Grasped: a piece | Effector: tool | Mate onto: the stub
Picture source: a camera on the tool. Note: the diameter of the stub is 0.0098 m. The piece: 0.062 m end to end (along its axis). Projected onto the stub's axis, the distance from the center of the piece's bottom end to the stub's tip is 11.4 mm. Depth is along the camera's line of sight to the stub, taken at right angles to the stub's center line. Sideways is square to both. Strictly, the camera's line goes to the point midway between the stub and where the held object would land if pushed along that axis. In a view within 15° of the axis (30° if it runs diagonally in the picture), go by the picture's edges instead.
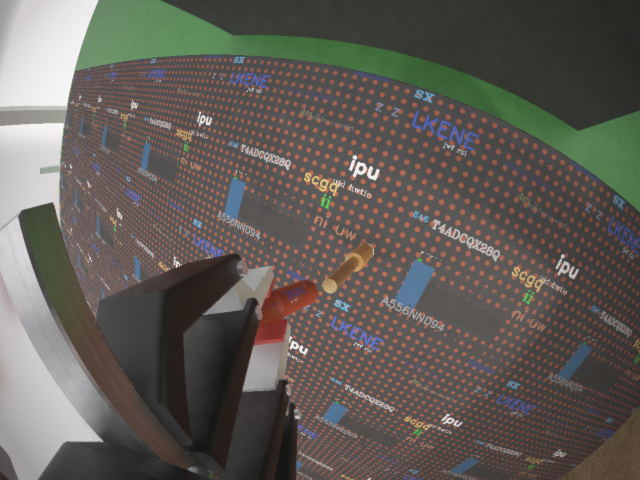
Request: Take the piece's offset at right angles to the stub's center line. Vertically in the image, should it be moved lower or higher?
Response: Lower

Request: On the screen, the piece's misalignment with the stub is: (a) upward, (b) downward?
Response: (a) upward

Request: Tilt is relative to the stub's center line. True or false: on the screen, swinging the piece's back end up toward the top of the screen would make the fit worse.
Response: True

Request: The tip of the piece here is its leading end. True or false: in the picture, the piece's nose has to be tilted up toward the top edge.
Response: True

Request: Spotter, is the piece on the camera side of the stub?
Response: No
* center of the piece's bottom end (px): (306, 292)
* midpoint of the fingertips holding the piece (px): (264, 303)
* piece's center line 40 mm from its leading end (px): (268, 307)
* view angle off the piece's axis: 29°
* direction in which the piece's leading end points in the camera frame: [0.41, -0.02, 0.91]
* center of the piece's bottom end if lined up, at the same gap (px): (322, 292)
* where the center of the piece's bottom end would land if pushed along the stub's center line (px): (314, 285)
